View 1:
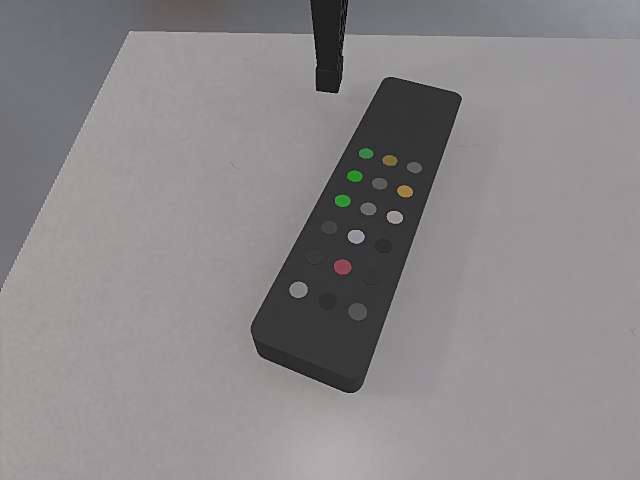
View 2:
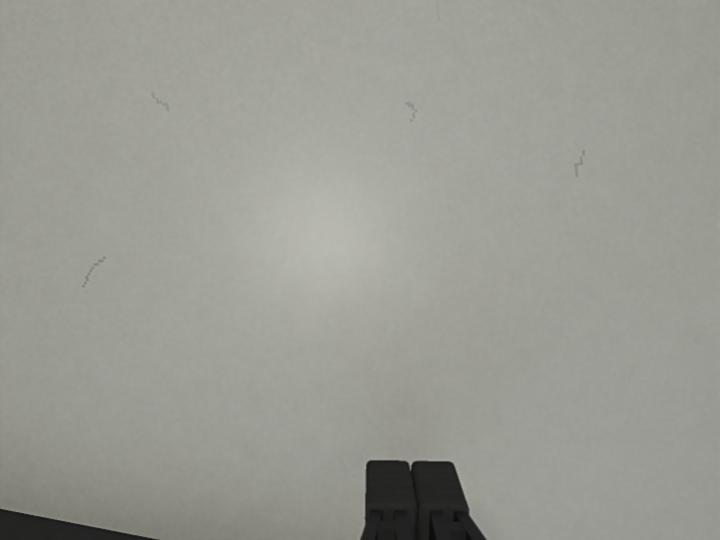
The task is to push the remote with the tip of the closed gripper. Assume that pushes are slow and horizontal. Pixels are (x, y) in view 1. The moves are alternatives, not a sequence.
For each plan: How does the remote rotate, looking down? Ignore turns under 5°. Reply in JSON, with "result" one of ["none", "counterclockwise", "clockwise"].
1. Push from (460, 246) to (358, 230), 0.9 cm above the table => {"result": "clockwise"}
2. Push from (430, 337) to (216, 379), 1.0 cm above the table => {"result": "clockwise"}
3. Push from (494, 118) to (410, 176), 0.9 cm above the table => {"result": "counterclockwise"}
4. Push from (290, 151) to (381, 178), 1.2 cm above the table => {"result": "clockwise"}
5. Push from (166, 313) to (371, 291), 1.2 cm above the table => {"result": "counterclockwise"}
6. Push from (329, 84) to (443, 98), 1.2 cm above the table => {"result": "clockwise"}
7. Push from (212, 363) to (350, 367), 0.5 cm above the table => {"result": "counterclockwise"}
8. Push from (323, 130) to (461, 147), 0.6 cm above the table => {"result": "clockwise"}
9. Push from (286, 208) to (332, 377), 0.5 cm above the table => {"result": "counterclockwise"}
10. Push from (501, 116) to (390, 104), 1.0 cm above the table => {"result": "counterclockwise"}
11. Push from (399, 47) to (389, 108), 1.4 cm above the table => {"result": "none"}
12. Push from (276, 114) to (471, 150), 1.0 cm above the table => {"result": "clockwise"}
